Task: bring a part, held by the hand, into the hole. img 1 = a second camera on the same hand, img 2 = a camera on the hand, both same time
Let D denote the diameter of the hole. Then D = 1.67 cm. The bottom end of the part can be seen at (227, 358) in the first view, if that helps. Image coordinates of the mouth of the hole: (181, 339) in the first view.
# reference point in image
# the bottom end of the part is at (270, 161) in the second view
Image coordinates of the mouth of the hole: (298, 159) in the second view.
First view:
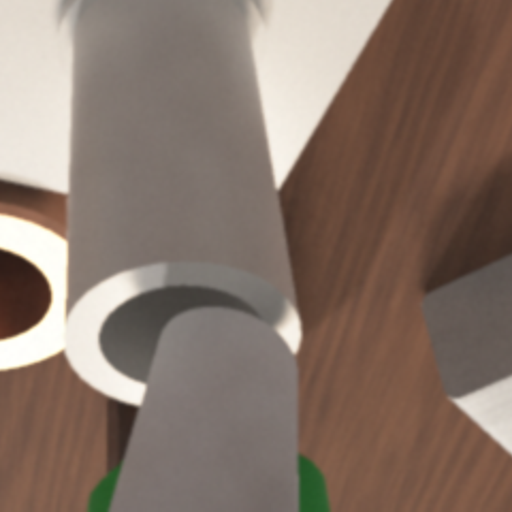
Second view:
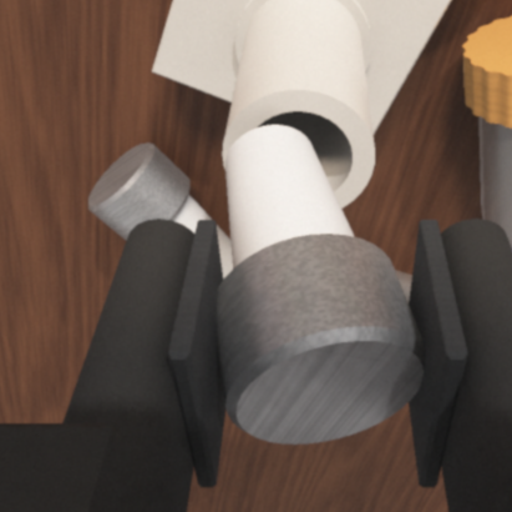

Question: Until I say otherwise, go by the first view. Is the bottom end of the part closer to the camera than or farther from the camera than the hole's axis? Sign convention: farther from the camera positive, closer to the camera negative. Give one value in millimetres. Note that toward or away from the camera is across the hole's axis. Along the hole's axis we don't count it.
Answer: +0.7
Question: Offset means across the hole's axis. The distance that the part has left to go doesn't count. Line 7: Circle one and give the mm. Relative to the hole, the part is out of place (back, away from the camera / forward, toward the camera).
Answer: Back, away from the camera, 0.7 mm
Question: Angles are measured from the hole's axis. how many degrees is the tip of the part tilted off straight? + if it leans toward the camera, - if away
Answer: -7°
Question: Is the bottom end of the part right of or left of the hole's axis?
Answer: right
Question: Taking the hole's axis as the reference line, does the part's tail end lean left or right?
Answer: left
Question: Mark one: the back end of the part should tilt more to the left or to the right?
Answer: right
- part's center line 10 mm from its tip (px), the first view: (213, 457)
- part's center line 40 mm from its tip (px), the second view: (331, 394)
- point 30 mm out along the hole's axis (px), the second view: (293, 299)
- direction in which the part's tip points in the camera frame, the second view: [-0.22, -0.71, 0.67]
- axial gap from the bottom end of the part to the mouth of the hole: 1.8 mm
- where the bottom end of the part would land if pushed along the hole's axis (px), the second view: (270, 155)
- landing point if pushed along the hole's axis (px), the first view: (225, 340)
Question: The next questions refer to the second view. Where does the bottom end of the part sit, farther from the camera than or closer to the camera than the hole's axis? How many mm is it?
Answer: closer, 0.3 mm
